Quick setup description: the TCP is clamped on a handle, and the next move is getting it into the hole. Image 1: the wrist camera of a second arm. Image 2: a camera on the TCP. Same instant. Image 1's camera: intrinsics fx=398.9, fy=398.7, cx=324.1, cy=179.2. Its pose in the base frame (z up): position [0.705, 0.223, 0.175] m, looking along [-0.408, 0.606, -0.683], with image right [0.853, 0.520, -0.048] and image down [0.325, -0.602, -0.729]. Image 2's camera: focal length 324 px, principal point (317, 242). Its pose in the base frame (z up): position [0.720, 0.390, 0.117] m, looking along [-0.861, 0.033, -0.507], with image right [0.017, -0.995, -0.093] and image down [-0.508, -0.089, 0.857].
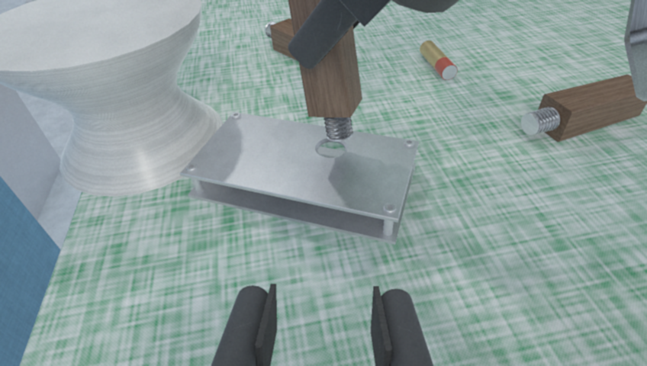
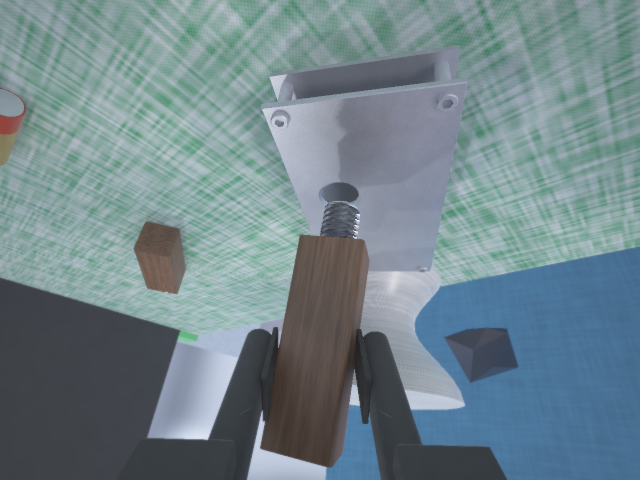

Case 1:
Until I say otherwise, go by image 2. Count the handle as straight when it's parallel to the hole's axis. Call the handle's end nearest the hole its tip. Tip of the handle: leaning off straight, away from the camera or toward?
Toward

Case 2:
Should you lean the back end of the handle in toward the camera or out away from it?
toward

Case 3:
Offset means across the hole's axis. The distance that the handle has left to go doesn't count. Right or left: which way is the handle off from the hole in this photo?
It's off to the right.

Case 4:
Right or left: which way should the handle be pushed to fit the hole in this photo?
It should be pushed to the left.

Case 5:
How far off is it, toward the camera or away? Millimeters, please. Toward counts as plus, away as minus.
+7 mm

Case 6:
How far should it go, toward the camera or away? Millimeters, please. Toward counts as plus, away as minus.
-7 mm
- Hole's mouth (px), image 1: (331, 147)
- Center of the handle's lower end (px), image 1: (340, 135)
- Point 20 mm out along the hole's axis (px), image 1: (330, 120)
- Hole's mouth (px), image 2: (340, 196)
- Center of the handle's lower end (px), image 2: (342, 209)
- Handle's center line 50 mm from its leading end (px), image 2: (323, 327)
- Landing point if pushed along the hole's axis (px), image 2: (344, 186)
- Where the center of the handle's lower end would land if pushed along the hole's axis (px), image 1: (340, 152)

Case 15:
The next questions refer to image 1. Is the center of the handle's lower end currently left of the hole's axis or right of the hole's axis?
Right

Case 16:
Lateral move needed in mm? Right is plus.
-6 mm
